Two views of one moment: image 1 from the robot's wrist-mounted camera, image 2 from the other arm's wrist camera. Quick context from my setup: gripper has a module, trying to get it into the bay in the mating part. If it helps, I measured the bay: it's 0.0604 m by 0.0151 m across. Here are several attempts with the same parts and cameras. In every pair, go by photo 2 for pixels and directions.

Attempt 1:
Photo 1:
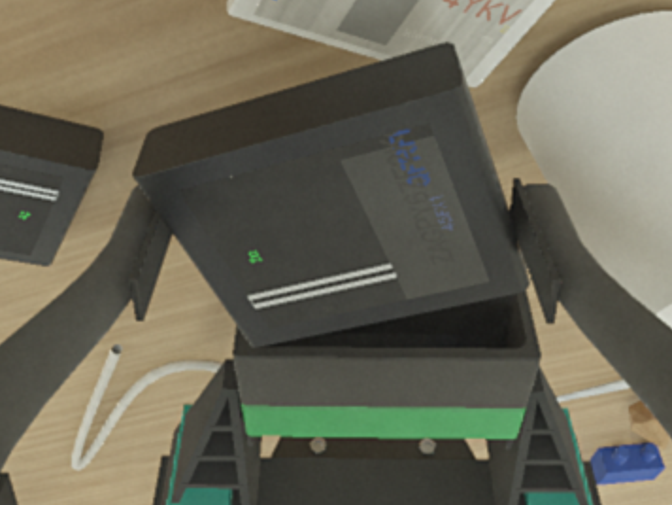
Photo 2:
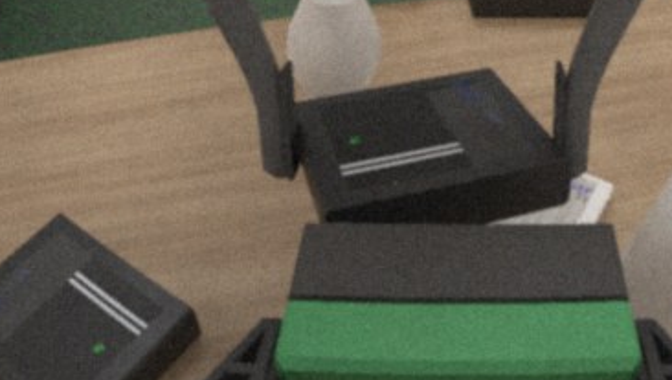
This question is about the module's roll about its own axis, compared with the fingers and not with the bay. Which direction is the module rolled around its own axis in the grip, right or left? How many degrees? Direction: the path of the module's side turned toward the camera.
1° left

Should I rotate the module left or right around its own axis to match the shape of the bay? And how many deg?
0°

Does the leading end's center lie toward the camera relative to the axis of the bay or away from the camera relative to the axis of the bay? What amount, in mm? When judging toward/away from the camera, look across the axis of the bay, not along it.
3 mm toward

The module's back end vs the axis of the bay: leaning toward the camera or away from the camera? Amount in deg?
5° away

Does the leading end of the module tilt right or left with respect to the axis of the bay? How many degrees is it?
20° right

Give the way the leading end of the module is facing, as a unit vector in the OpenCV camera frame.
[0.33, 0.45, -0.83]

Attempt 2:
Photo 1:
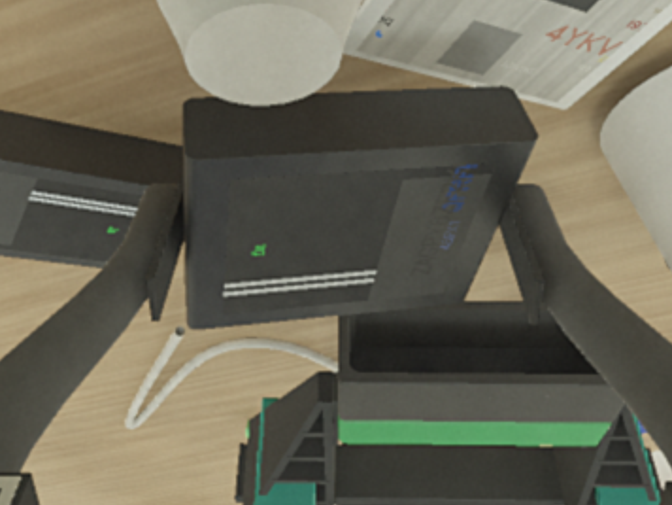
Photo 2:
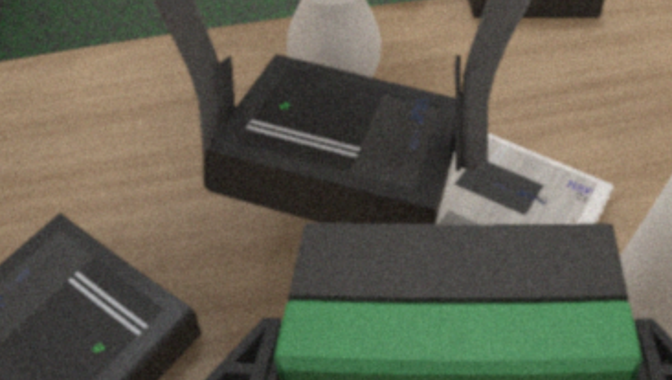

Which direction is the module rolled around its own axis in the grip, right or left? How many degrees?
11° right

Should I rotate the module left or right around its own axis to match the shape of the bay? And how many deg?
11° left

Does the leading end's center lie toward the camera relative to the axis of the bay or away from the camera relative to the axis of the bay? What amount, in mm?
7 mm away

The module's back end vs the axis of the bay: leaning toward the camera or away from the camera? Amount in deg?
2° away

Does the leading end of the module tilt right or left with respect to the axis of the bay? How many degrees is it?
8° left

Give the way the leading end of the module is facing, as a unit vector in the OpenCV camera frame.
[-0.15, 0.50, -0.86]

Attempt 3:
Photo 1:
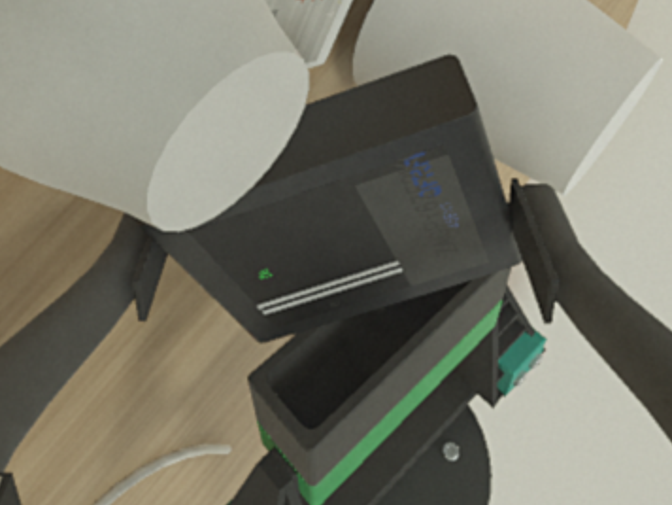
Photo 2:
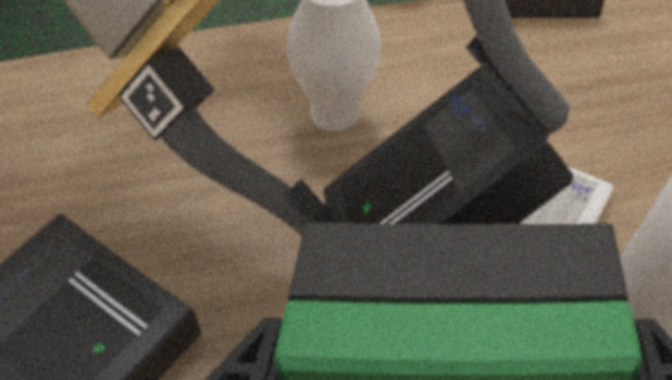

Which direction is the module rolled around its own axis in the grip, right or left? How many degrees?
10° right

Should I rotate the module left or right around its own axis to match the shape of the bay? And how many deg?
34° right

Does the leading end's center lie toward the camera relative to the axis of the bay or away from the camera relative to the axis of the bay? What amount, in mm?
4 mm away

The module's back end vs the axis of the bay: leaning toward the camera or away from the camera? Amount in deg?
11° away

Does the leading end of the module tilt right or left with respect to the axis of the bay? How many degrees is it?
15° right

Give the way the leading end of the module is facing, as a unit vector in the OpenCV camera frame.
[0.25, 0.37, -0.89]

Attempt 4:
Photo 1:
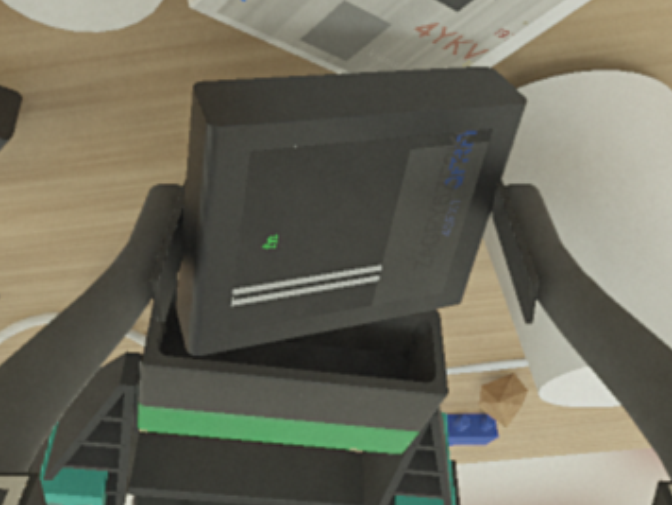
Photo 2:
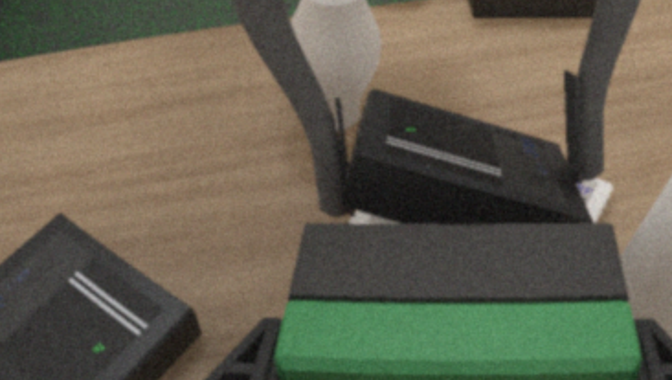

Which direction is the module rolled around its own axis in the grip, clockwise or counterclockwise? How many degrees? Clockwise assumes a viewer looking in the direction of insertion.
22° counterclockwise

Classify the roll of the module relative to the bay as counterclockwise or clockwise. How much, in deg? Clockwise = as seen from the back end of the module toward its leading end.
19° counterclockwise

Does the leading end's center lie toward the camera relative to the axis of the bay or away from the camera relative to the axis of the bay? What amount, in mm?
1 mm away

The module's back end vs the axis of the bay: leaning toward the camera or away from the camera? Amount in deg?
16° away

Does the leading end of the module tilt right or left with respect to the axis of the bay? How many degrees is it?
3° right

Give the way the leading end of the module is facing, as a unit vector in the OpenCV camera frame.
[0.04, 0.30, -0.95]

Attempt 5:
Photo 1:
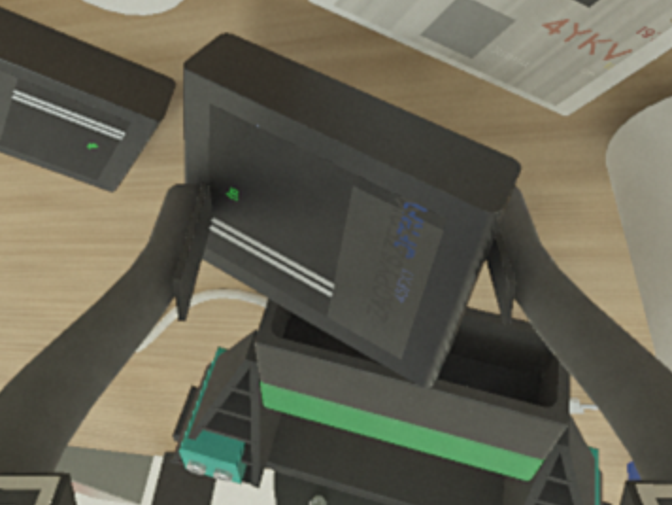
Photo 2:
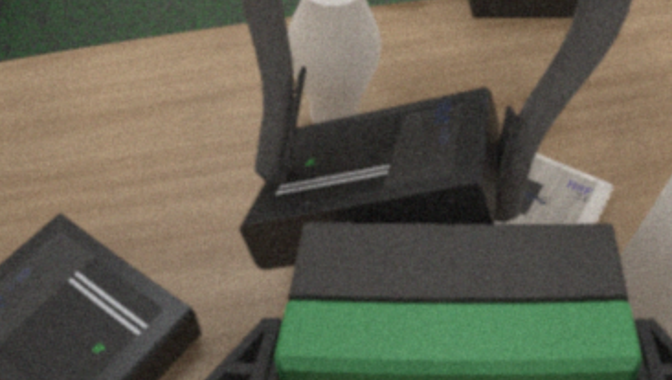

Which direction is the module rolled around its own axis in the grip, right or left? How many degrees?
29° left

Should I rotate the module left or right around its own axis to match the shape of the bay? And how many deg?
15° right

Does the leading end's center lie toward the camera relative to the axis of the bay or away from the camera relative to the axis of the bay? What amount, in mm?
3 mm away

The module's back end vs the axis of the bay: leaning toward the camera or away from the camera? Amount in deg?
8° away

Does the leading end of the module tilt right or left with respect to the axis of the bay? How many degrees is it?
5° left

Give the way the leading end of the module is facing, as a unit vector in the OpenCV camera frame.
[-0.08, 0.41, -0.91]
